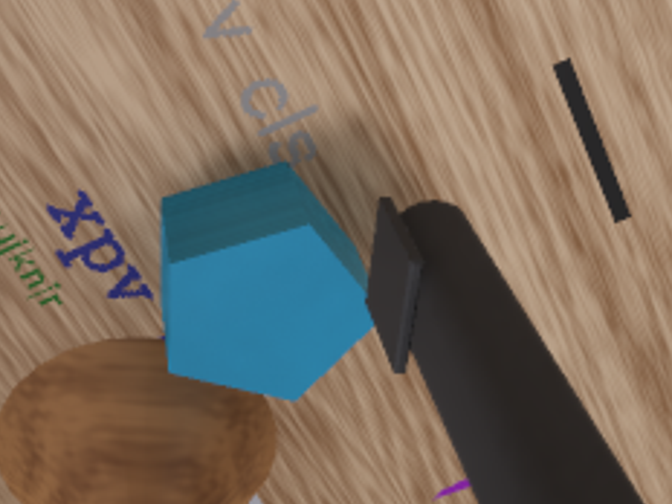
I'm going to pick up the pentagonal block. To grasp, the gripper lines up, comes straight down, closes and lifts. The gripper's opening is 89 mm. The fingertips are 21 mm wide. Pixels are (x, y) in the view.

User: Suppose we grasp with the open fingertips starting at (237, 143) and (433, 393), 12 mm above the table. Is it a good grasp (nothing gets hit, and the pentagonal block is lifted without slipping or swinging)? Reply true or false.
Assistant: true
